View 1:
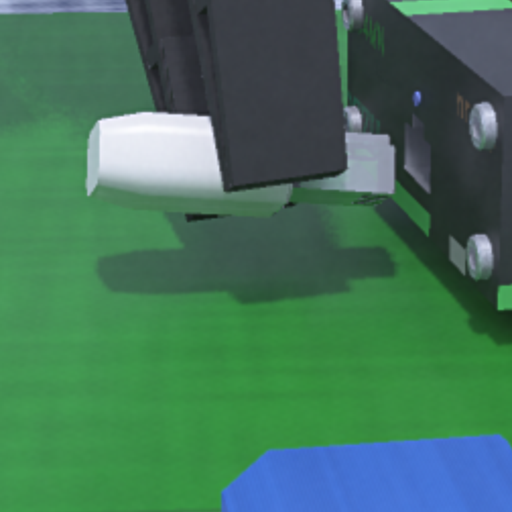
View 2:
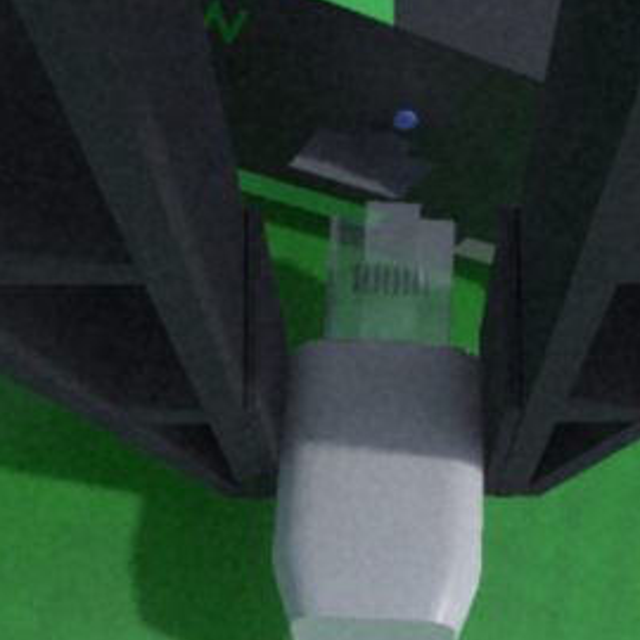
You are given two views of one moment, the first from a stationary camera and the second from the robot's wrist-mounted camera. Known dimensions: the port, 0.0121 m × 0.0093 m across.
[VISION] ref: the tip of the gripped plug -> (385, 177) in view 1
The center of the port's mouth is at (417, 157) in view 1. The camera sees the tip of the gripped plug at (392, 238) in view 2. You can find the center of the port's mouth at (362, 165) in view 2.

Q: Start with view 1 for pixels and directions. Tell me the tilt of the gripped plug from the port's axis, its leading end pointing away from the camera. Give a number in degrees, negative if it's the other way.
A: -3
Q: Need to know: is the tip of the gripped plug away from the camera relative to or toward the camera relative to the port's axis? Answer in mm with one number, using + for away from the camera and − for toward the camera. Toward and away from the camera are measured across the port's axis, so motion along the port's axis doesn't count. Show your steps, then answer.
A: View 1: leading end at (385, 177), port at (417, 157)
View 2: leading end at (392, 238), port at (362, 165)
Let g be the gap along the axis, d the offset away from view 1's camera, and s the offset downward in view 1
s ≈ 2.4 mm
In view 1 it looks 4.7 mm out along the axis: 0.96 g + 0.29 d = 4.7
In view 2 it looks 3.2 mm across the axis (right is positive): -0.99 d - 0.12 s = 3.2
Solving: g = 6.0 mm, d = -3.5 mm
Answer: -3.5
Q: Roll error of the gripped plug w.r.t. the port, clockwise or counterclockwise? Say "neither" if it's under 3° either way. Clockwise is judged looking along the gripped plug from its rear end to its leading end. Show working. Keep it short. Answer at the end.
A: Across its leading end, its midline runs from (385, 208) to (386, 146)
Matched to the port, that would run from (381, 207) to (389, 147)
So it's rolled about 27° counterclockwise
Answer: counterclockwise
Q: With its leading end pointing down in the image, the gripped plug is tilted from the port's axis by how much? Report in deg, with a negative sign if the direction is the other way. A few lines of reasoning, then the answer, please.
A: Leading end at (385, 177)
30 mm back along its center line: (175, 164)
If it were straight, that would be at (177, 194)
The difference has a component of 31.0 px up in the image
At about 7.32 px/mm, that's 31.0 / 7.32 = 4.2 mm
Its rear end leans asin(4.2 / 30) = 8° that way, so its leading end points down in the image
Answer: 8
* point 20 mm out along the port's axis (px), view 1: (281, 168)
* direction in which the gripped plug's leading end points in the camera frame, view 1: [0.97, 0.04, 0.22]
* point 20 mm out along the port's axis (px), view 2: (357, 361)
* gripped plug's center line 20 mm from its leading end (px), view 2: (384, 420)
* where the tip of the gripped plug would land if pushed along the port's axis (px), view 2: (394, 183)
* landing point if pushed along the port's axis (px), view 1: (425, 174)
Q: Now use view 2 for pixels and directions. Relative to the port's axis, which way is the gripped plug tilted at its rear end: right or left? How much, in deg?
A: left, 1°
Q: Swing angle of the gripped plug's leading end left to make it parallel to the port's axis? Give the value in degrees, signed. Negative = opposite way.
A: 1
